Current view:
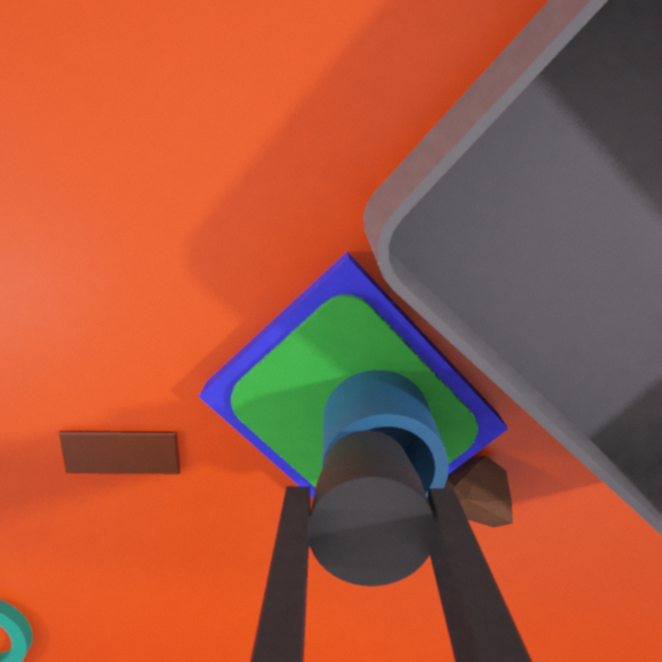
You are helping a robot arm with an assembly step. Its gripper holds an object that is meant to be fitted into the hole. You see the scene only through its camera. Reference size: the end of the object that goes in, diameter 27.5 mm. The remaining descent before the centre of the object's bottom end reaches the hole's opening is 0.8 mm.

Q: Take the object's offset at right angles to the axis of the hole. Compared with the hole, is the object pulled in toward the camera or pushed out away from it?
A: Pulled in

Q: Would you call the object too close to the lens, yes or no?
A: Yes

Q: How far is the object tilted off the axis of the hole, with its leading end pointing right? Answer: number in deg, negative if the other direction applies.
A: 1

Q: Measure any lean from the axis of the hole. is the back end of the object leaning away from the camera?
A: no

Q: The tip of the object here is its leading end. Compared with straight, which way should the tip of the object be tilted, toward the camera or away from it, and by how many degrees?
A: Toward the camera, 3°

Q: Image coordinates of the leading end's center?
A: (366, 468)

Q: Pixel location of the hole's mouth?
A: (385, 470)

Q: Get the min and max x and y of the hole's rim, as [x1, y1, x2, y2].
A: [335, 426, 435, 512]

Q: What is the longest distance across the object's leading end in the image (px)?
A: 84 px

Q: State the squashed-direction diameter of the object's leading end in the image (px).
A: 74 px

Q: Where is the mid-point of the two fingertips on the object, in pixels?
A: (368, 507)

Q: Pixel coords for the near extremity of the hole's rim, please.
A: (379, 427)

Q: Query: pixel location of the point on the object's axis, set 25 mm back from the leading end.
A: (370, 525)

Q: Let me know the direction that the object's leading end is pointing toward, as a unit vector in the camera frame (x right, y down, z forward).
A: [0.02, -0.29, 0.96]

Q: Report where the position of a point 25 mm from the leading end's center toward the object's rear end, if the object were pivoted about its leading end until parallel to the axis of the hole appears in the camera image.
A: (373, 529)

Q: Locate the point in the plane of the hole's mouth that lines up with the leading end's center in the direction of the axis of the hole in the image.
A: (366, 466)

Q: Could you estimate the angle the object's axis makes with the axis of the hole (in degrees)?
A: 3°
